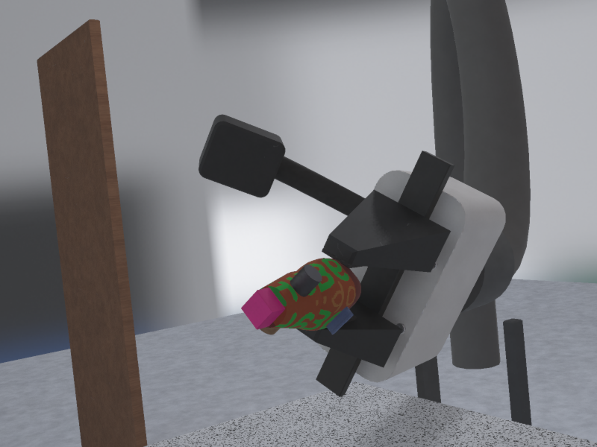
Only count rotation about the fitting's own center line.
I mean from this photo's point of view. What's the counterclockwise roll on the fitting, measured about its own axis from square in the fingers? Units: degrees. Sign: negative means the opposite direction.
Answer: -20
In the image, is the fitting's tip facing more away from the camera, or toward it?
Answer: toward
